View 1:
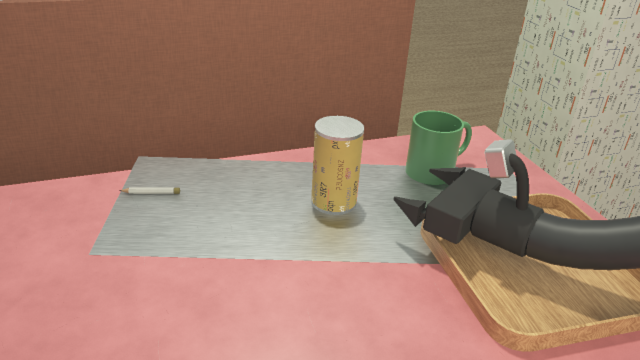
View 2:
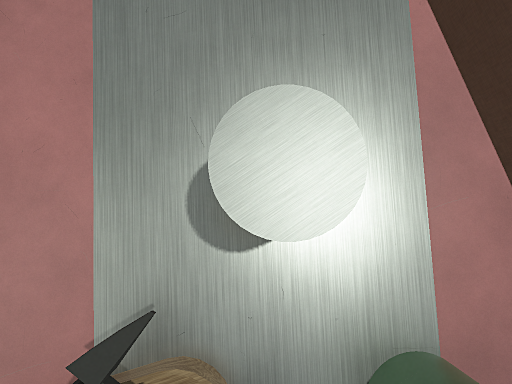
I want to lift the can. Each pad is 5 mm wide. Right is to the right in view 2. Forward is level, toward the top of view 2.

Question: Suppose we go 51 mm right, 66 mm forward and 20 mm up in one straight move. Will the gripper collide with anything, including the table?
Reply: Yes.
